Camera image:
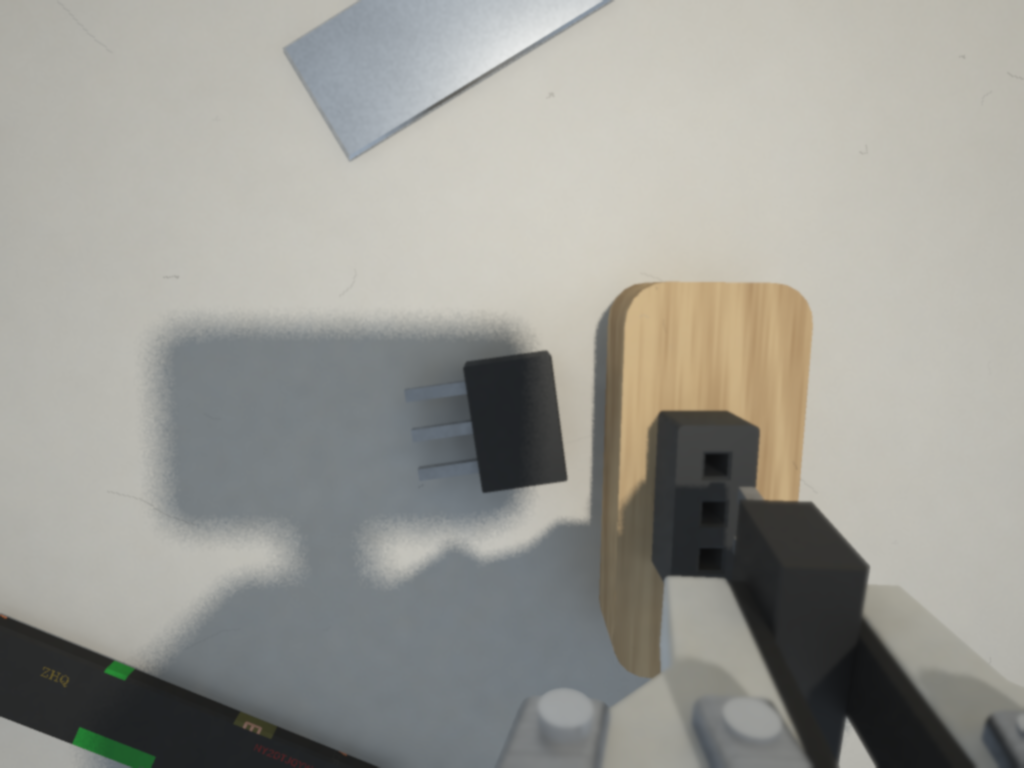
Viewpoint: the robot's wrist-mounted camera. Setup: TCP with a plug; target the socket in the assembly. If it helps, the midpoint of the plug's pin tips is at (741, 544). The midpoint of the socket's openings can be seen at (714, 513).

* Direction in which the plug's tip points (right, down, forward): [0.06, -0.25, 0.97]
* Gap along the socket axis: 8.3 mm
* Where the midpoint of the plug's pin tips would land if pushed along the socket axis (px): (722, 524)
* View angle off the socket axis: 26.7 deg
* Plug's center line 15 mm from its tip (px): (771, 599)

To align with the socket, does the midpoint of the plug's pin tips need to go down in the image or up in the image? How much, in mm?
1.8 mm up

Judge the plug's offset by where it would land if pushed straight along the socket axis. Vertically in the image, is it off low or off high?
Low

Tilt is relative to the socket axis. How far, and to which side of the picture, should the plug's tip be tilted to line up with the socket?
5.8° to the left

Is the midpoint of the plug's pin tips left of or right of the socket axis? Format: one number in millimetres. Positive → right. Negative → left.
1.4

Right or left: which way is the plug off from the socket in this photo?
It's off to the right.

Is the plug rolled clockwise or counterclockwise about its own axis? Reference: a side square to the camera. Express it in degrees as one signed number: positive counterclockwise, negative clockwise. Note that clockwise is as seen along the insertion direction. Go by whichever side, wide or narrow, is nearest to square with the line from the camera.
-31.0

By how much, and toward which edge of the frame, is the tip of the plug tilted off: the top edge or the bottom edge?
5.1° toward the top edge

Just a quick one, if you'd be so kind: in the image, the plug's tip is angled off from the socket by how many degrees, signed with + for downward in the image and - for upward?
-5.1°
